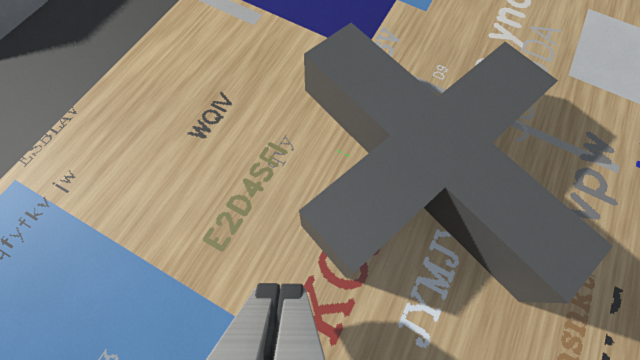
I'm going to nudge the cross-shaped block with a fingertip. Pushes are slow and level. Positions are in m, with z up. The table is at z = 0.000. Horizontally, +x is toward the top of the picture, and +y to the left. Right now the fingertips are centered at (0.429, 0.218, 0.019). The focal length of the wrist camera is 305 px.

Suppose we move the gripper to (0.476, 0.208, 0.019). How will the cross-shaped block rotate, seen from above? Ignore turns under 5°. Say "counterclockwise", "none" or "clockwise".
clockwise

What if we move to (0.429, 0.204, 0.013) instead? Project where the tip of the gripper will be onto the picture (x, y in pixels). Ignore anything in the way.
(324, 295)
